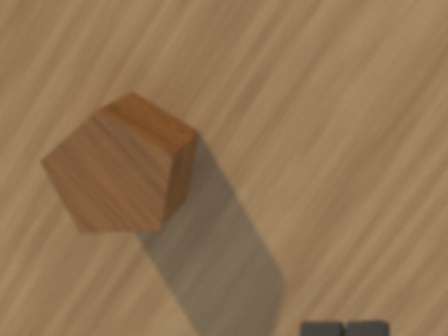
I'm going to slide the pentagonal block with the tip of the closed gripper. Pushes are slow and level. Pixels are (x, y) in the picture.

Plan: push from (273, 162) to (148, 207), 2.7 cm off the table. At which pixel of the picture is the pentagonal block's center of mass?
(127, 165)

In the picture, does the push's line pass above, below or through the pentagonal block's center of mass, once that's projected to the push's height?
Below it

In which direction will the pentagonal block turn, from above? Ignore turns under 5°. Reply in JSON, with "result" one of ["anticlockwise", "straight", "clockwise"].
{"result": "clockwise"}
